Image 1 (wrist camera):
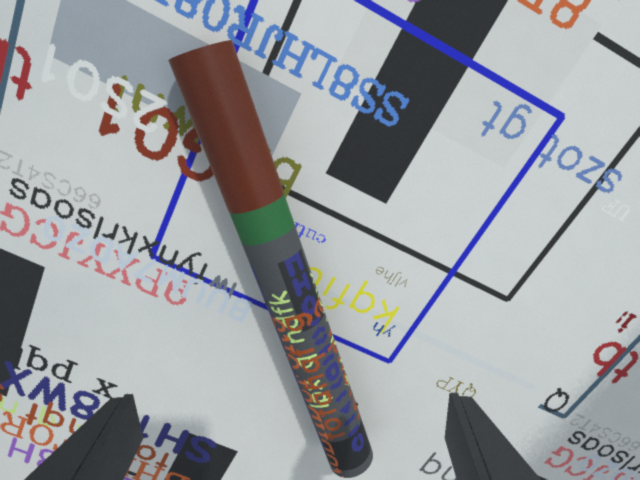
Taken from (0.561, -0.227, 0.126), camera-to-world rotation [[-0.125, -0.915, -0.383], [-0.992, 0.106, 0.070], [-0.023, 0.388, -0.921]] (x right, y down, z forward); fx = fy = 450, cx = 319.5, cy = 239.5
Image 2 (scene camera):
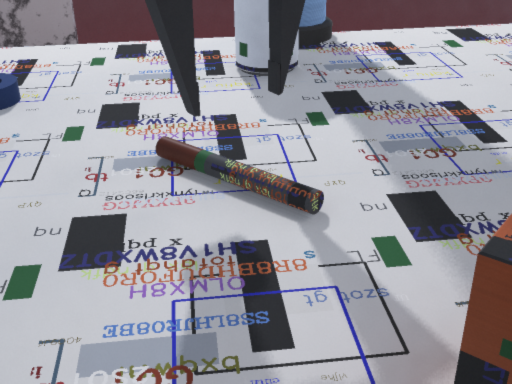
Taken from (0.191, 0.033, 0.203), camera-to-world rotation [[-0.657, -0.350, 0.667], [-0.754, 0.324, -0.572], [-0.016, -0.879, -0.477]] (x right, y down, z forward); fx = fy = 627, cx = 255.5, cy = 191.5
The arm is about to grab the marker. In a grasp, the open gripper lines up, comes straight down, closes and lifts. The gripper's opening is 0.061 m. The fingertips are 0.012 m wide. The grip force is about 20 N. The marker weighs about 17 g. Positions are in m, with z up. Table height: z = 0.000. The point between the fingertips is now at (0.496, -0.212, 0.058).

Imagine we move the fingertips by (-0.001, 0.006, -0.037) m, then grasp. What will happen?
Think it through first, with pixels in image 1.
Open fingertips: (172, 318) and (392, 316)
Their height above the table: 0.020 m
Way in: clear.
Between the pads: nothing. They close 0.004 m short of it.
Answer: The fingers miss it, and close on air.

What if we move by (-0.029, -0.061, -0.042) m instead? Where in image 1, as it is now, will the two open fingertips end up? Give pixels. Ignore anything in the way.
(414, 368) and (621, 367)

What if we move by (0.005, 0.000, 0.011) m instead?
(106, 441) and (461, 441)

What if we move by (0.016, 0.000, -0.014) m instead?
(144, 310) and (429, 307)

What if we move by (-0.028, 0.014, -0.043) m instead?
(174, 385) and (368, 384)

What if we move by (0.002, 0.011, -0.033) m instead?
(144, 320) and (372, 318)

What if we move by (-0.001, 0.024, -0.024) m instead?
(84, 354) and (325, 353)

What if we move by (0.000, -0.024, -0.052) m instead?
(284, 280) and (487, 278)
